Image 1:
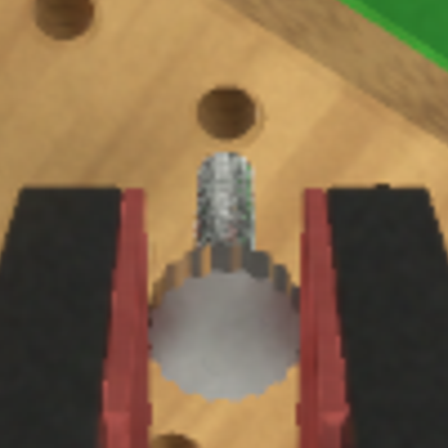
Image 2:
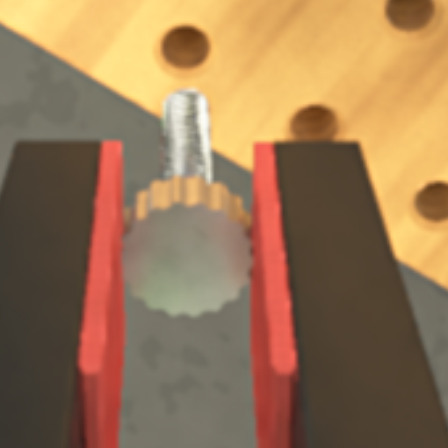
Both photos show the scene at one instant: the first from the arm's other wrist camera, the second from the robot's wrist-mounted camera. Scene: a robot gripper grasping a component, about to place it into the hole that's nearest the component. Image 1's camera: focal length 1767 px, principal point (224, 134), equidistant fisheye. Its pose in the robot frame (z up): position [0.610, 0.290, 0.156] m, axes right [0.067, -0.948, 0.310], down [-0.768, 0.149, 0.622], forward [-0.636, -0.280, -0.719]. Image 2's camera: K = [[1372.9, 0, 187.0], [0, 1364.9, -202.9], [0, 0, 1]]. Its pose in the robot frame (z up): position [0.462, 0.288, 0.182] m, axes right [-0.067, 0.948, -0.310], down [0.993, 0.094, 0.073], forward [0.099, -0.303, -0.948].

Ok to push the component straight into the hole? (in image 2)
Yes. It's lined up and straight, so guide it straight in.
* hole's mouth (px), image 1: (226, 117)
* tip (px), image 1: (225, 174)
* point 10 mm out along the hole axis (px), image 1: (225, 168)
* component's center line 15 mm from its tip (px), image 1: (225, 264)
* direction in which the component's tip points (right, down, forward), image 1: [0.00, -0.46, 0.89]
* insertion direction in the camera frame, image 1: [0.01, -0.46, 0.89]
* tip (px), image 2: (186, 107)
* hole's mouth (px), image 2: (185, 50)
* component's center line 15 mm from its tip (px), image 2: (186, 189)
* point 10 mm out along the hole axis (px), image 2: (186, 96)
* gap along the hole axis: 11.7 mm
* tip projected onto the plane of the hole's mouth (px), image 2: (185, 53)
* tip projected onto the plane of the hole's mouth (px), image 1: (226, 114)
